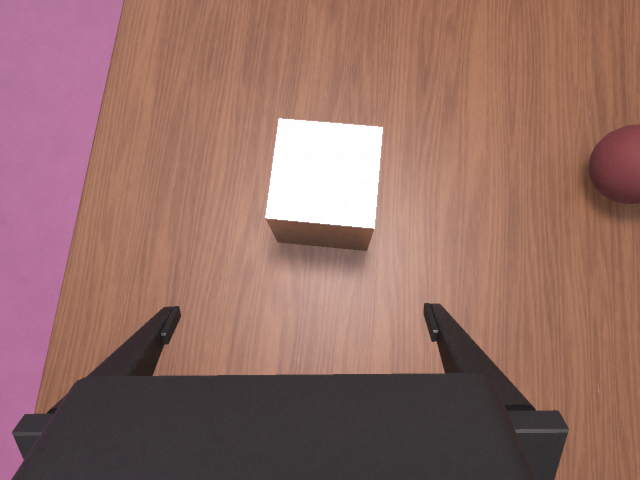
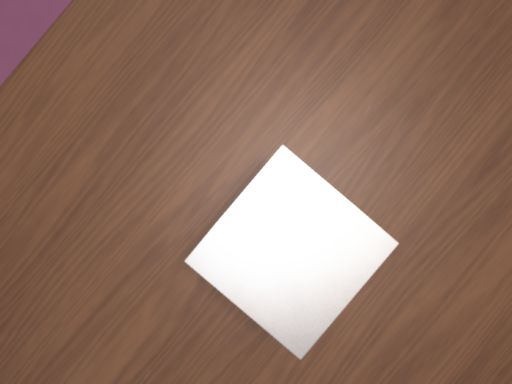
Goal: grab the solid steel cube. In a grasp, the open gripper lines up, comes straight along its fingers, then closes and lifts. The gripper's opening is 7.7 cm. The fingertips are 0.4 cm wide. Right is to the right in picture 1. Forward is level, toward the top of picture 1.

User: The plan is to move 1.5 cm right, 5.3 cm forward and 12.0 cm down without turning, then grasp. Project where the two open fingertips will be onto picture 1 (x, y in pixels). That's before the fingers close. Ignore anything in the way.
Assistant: [274, 237] and [407, 235]

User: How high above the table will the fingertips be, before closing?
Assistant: 2.9 cm

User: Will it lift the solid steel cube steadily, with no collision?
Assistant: No.
